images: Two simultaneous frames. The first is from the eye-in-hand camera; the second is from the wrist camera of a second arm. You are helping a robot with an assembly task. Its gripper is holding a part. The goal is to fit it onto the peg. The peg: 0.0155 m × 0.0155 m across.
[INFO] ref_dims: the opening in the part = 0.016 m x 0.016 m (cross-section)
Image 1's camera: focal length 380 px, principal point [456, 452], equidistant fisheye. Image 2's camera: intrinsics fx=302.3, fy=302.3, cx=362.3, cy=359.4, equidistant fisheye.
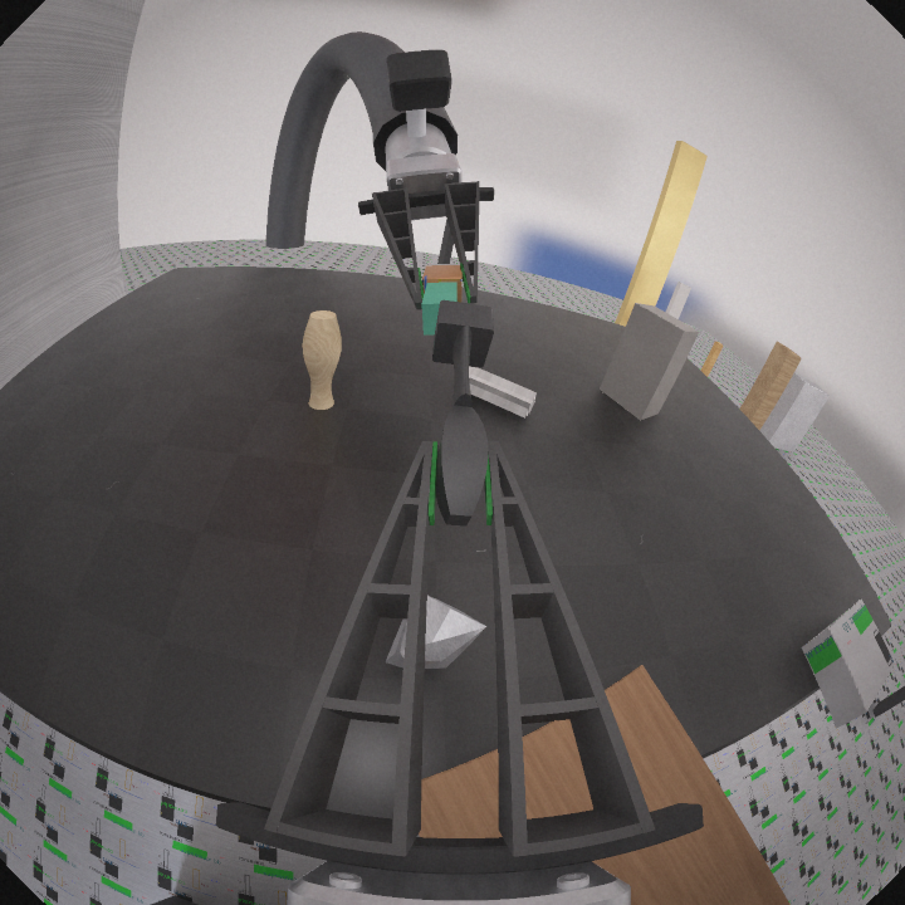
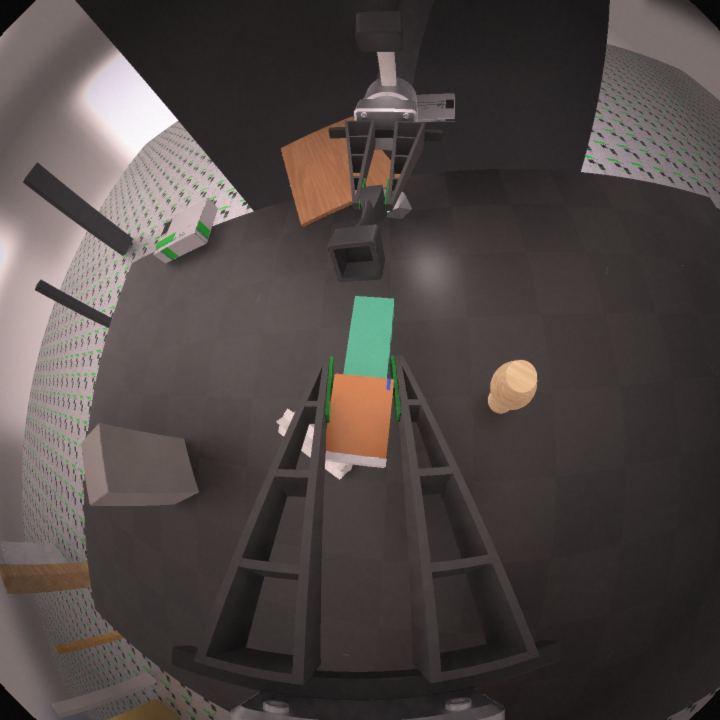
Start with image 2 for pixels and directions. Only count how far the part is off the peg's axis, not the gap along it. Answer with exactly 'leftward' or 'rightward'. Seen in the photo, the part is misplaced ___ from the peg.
leftward
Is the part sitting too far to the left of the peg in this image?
Yes
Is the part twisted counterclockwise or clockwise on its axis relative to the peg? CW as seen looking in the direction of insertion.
clockwise
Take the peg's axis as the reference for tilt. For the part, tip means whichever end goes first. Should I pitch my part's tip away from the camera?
Yes.
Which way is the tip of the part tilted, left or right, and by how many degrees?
Left, 3 degrees
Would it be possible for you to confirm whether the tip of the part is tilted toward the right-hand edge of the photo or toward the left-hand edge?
It is tilted toward the left-hand edge.
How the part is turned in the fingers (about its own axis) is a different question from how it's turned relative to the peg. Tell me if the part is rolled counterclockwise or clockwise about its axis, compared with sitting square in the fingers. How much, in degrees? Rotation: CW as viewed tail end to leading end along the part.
clockwise, 10 degrees
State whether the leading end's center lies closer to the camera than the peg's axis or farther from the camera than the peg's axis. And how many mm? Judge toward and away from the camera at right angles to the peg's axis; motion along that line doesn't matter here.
closer, 4.5 mm
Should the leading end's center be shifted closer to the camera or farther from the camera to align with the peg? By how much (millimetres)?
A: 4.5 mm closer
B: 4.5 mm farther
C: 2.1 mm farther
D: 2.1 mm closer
B
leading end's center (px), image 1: [462, 322]
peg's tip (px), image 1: [439, 319]
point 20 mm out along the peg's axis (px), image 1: [437, 337]
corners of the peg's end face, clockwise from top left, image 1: [421, 304], [456, 303], [456, 334], [423, 334]
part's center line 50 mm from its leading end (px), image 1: [460, 422]
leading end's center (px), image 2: [355, 262]
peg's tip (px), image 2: [375, 307]
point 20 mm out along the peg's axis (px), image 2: [379, 269]
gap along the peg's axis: 18.2 mm
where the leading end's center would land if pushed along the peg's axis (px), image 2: [349, 297]
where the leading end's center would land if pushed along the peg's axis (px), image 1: [462, 307]
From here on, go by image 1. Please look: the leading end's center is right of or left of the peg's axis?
right
